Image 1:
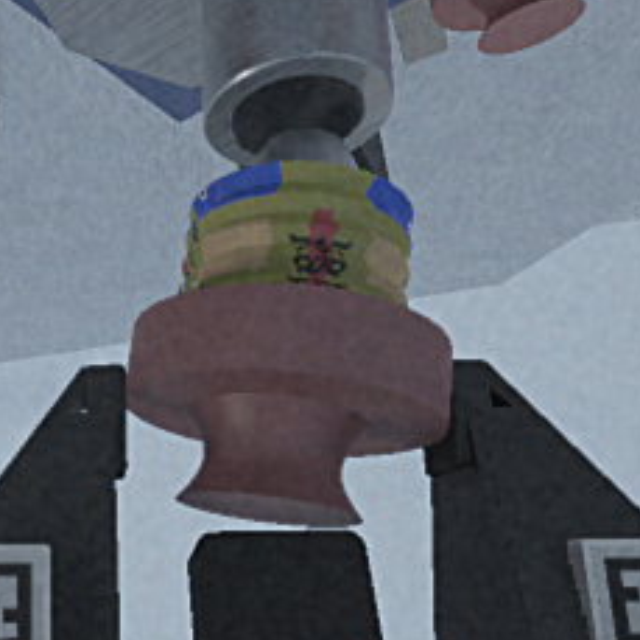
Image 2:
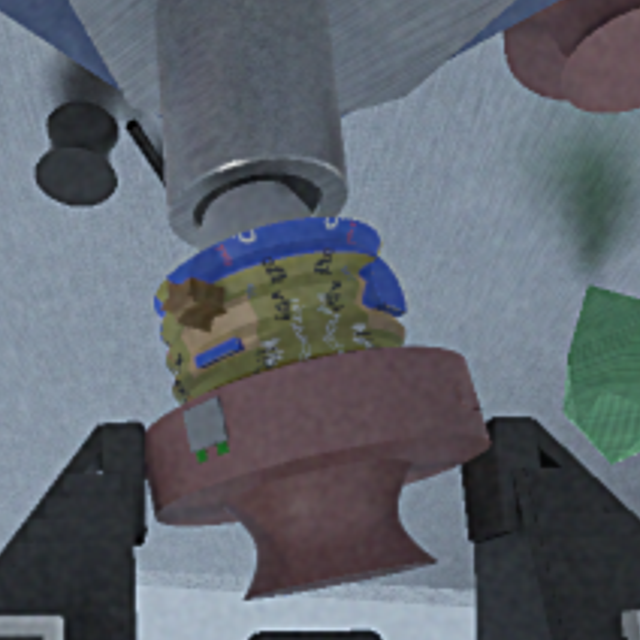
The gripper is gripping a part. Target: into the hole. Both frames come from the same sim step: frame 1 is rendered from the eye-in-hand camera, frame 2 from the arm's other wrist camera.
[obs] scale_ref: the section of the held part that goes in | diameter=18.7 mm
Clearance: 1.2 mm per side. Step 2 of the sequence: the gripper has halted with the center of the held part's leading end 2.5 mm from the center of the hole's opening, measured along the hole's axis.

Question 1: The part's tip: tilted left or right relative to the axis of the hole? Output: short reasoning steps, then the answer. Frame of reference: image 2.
Tip at (246, 207)
50 mm back along its center line: (318, 501)
If it were straight, that would be at (273, 506)
The difference has a component of 45.5 px right
At about 6.8 px/mm, that's 45.5 / 6.8 = 6.7 mm
Its rear end leans asin(6.7 / 50) = 8° that way, so its tip points left
Answer: left
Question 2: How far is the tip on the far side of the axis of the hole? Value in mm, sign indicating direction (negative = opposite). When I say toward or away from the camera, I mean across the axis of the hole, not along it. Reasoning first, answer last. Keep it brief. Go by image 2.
Image 2: tip at (246, 207), hole at (256, 211)
Image 1: tip at (304, 153), hole at (295, 119)
Let g be the gap along the axis, d the offset away from image 2's camera, and s the offset to the right in image 2
s ≈ -1.6 mm
In image 2 it looks -0.9 mm out along the axis: 0.87 g + 0.49 d = -0.9
In image 1 it looks 5.7 mm out along the axis: 0.83 g - 0.56 d - 0.04 s = 5.7
Solving: g = 2.5 mm, d = -6.3 mm
Answer: -6.3
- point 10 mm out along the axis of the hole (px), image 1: (298, 174)
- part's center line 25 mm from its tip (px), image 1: (289, 287)
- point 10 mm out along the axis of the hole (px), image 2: (261, 265)
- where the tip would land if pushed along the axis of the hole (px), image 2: (245, 193)
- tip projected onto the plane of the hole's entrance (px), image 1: (303, 140)
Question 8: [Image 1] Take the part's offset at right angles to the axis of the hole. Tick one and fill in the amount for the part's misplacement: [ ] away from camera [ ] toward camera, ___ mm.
Away from camera, 6.3 mm
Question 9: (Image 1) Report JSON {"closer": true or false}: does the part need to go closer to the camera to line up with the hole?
{"closer": true}
